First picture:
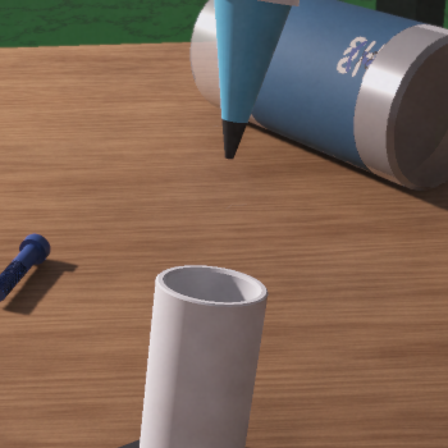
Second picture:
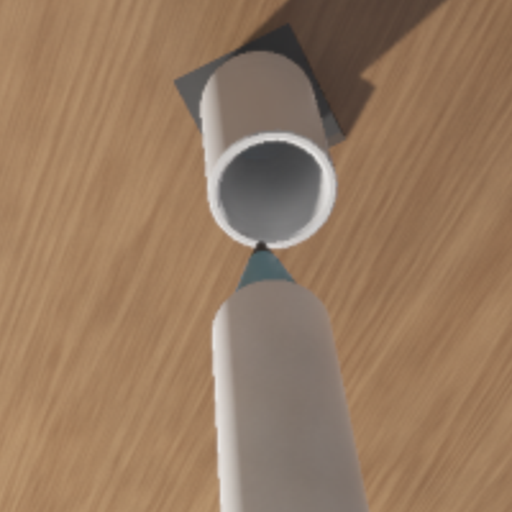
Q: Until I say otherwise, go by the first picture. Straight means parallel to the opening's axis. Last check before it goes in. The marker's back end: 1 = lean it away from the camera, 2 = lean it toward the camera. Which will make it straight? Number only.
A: 2
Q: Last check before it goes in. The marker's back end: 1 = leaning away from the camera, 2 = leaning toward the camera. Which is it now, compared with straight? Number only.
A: 1
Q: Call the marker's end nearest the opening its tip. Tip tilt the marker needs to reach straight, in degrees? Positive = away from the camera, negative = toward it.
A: +2°
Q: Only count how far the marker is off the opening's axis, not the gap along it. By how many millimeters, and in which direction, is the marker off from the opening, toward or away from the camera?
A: 4.7 mm away from the camera
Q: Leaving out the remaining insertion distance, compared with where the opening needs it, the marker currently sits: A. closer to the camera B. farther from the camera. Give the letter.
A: B
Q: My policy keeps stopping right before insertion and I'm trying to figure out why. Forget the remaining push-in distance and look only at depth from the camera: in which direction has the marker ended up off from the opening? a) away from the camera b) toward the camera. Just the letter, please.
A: a
